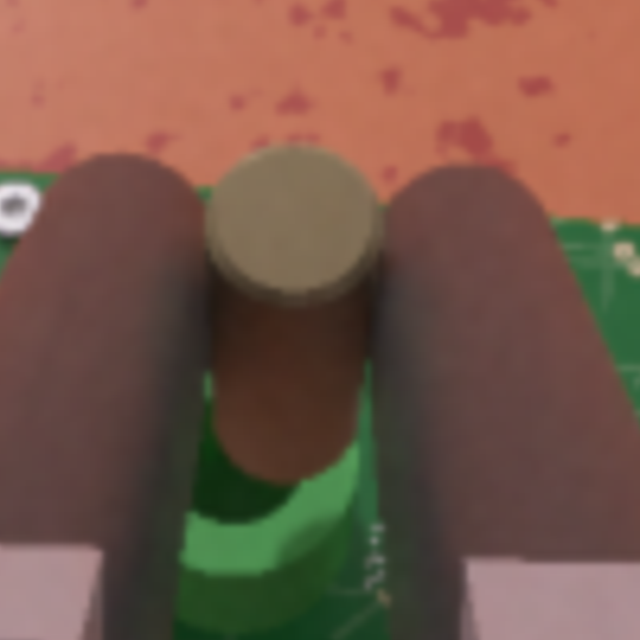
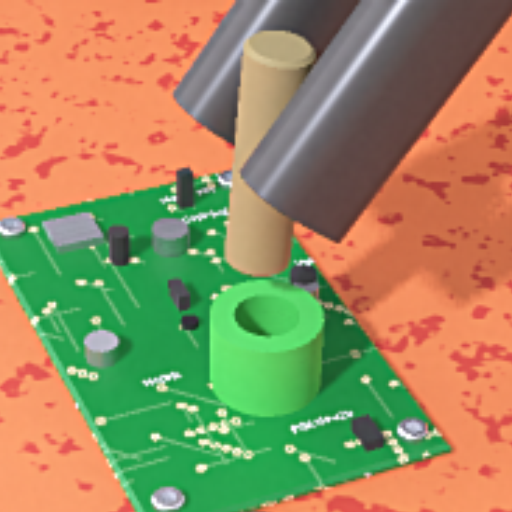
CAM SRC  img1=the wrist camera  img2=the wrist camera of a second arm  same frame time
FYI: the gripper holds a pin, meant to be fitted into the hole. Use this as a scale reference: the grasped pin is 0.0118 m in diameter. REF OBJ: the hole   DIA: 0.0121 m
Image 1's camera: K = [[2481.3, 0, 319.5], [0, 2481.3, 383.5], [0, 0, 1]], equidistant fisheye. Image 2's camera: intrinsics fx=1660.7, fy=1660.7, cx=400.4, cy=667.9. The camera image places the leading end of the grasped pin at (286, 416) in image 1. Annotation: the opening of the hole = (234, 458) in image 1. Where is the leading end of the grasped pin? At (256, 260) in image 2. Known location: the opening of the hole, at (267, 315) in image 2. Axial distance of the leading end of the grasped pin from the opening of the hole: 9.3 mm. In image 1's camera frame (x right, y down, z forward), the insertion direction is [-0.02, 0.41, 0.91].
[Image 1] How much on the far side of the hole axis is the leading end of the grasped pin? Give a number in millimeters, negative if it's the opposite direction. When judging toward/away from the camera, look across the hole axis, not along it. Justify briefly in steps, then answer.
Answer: Image 1: leading end at (286, 416), hole at (234, 458)
Image 2: leading end at (256, 260), hole at (267, 315)
Let g be the gap along the axis, d the offset away from image 1's camera, and s the offset to the right in image 1
s ≈ 4.3 mm
In image 1 it looks 3.3 mm out along the axis: 0.39 g + 0.92 d - 0.02 s = 3.3
In image 2 it looks 9.6 mm out along the axis: 0.79 g - 0.31 d + 0.54 s = 9.6
Solving: g = 9.1 mm, d = -0.2 mm
Final answer: -0.2
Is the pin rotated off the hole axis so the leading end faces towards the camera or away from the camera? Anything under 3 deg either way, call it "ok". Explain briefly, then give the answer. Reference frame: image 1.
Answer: If it were straight, the pin would be seen about 24° from end-on
It's seen about 18° from end-on
Its tail end leans 24 - 18 = 6° towards the camera, so its leading end points away from the camera
Final answer: away
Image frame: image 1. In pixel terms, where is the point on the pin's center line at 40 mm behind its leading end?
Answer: (294, 225)
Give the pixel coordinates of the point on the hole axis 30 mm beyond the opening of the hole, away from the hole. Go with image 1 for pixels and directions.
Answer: (231, 301)
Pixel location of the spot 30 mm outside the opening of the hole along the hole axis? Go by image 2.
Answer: (269, 173)
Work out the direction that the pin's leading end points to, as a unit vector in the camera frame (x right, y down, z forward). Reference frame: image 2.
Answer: [-0.16, 0.67, 0.73]
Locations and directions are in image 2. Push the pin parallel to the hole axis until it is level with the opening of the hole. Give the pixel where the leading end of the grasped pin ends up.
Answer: (256, 301)
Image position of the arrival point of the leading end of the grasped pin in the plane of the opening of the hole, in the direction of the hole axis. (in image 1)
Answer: (285, 460)
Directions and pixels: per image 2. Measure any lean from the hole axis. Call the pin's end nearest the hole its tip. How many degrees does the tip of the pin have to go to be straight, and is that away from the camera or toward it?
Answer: 3°, away from the camera
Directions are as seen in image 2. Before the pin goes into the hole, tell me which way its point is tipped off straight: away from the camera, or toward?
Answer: Toward
